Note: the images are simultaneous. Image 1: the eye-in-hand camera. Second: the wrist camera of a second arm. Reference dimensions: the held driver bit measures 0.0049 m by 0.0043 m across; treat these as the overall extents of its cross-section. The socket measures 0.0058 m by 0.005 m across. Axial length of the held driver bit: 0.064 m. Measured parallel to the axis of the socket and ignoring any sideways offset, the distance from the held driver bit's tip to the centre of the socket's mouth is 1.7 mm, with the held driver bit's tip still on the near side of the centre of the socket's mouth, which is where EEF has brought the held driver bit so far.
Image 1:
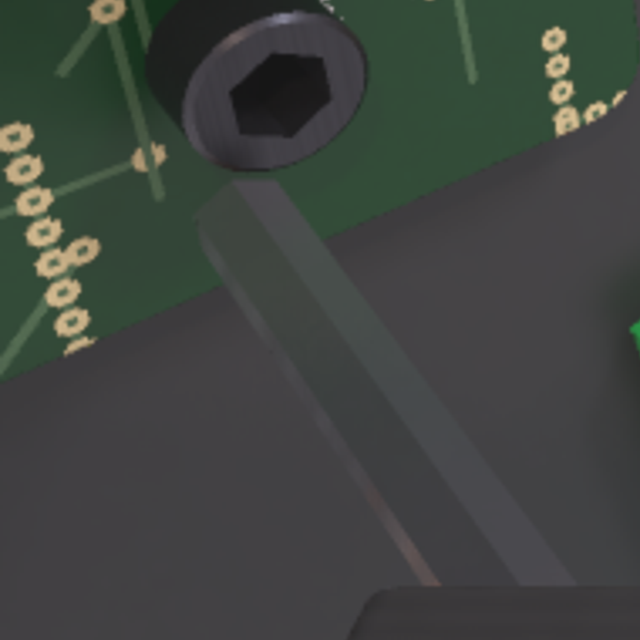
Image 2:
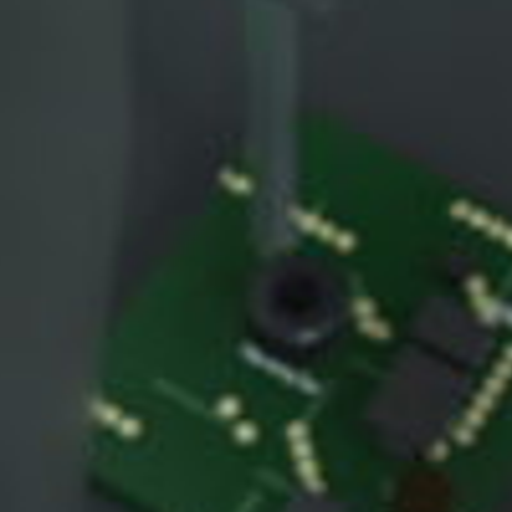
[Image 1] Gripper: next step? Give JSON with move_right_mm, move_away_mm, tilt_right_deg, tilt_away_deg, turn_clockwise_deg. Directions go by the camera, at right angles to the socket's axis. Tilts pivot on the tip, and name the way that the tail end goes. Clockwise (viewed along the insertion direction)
{"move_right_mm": 5.3, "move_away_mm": -3.5, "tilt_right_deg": 2, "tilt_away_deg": -4, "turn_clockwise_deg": 0}
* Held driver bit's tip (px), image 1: [237, 211]
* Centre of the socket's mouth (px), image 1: [282, 95]
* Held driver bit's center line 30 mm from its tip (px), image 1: [477, 553]
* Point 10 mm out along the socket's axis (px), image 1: [352, 172]
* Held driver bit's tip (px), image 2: [273, 234]
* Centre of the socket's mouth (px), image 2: [295, 294]
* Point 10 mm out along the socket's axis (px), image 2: [301, 246]
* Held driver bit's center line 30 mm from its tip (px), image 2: [271, 54]
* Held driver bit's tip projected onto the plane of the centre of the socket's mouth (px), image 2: [272, 242]
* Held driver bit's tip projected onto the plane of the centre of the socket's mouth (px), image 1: [226, 198]

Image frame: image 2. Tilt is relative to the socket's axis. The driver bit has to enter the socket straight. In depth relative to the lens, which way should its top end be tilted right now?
Toward the lens

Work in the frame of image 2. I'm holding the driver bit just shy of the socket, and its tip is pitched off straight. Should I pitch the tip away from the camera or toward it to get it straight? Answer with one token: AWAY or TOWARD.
AWAY
